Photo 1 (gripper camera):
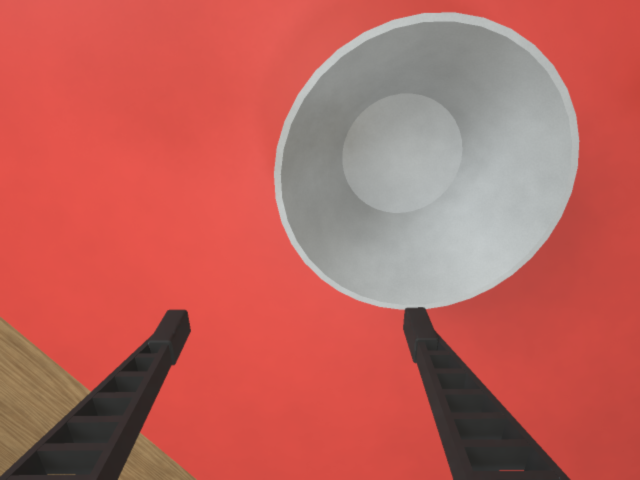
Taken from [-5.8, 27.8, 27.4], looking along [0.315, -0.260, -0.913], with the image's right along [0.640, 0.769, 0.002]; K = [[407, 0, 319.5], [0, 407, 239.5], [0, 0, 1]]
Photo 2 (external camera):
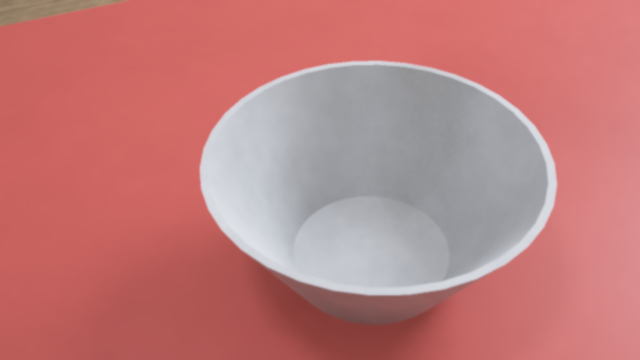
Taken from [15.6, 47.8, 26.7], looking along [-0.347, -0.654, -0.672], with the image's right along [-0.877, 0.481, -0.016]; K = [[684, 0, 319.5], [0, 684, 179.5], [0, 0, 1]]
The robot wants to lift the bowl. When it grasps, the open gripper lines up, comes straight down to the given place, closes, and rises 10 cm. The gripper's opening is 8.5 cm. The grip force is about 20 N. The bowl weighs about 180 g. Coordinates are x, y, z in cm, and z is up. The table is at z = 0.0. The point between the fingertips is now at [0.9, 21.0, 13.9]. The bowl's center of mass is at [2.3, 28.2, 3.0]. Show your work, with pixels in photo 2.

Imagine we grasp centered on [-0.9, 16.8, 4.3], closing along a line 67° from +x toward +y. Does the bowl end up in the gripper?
Open fingertips: [312, 27] and [324, 104]
Their height above the table: 4.3 cm
Way in: a finger hits the bowl at [332, 67].
Answer: No.
